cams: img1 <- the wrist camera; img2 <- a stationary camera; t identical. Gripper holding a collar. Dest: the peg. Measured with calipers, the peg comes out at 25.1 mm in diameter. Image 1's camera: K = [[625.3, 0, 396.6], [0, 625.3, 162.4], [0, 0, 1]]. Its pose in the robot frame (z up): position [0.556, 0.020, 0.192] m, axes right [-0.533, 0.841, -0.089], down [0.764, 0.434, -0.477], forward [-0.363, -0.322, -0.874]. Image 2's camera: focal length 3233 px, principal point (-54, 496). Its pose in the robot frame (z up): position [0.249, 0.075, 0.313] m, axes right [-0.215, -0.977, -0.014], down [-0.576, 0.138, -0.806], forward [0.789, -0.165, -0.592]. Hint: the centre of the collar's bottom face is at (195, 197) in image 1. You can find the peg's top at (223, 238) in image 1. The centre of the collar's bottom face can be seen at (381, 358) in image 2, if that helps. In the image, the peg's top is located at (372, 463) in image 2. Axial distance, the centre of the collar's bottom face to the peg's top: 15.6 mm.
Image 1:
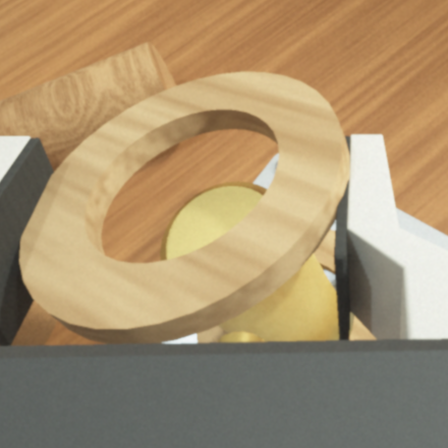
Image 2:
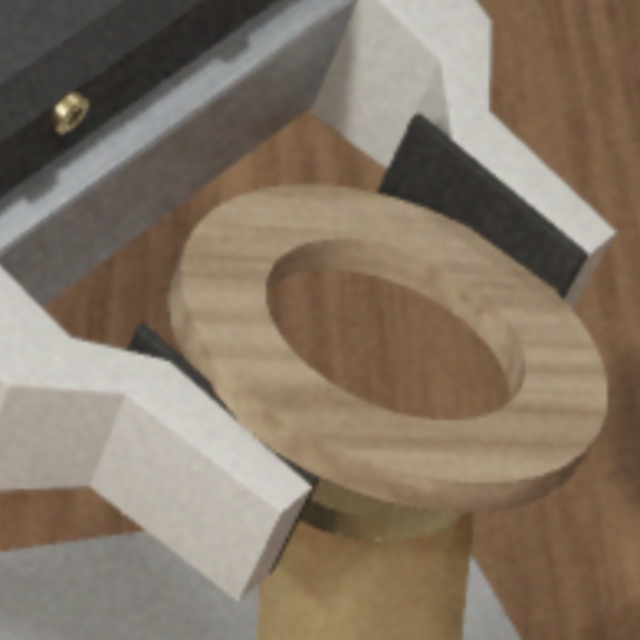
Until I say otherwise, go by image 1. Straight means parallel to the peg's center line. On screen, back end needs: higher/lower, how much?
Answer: Lower, 15°

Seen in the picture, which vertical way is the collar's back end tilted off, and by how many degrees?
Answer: Up, 15°

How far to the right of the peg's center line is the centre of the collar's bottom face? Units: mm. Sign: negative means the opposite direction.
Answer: 0.7

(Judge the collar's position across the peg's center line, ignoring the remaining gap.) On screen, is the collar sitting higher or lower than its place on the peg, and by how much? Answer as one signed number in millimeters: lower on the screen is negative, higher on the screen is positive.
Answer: +0.6 mm

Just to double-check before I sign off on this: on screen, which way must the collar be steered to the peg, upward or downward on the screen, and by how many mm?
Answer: Downward, 0.6 mm

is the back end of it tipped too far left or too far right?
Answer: left
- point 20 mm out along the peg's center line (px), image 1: (179, 189)
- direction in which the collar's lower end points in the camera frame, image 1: [0.22, 0.68, 0.70]
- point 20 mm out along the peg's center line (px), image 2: (383, 321)
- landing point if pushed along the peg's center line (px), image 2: (372, 468)
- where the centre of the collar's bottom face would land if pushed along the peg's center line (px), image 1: (227, 234)

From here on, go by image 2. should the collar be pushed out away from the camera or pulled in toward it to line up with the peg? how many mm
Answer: pushed out away from the camera, 0.9 mm

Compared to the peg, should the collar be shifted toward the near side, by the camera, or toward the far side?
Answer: Toward the far side, 0.9 mm.
